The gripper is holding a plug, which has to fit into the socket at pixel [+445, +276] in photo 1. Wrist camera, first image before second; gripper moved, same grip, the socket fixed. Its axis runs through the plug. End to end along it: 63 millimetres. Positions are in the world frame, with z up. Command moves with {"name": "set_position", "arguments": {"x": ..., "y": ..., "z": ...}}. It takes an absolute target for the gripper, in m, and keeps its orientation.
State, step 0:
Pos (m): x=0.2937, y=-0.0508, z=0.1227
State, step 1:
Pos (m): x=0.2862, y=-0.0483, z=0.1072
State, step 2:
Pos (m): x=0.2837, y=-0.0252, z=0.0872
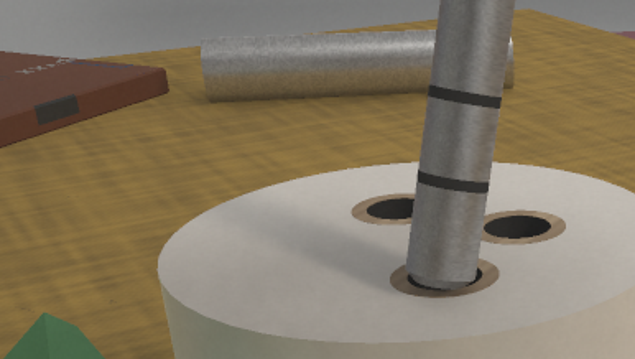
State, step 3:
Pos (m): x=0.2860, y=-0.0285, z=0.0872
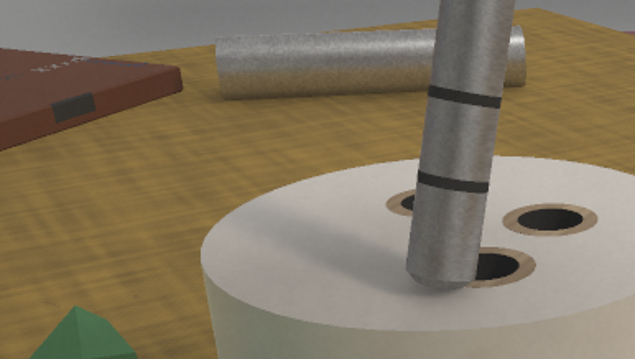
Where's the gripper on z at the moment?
0.0872 m

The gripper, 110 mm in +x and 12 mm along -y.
{"name": "set_position", "arguments": {"x": 0.3960, "y": -0.0405, "z": 0.0872}}

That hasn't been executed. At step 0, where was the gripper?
x=0.2937, y=-0.0508, z=0.1227
